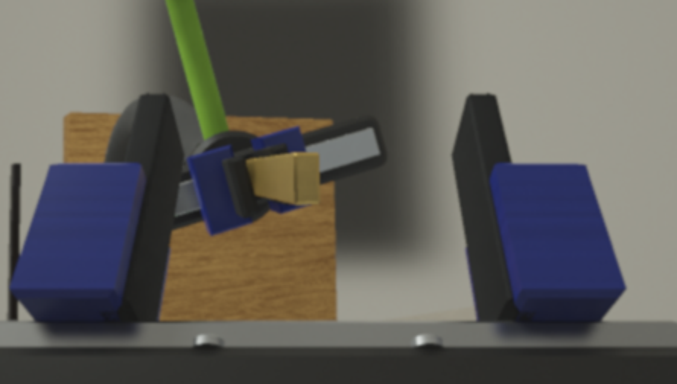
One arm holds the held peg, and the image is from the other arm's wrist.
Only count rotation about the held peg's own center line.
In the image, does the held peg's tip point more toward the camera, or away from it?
toward
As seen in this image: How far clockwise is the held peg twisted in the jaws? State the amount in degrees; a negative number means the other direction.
15
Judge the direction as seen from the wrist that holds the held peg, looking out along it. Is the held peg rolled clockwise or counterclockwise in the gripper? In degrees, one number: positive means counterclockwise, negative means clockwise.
15
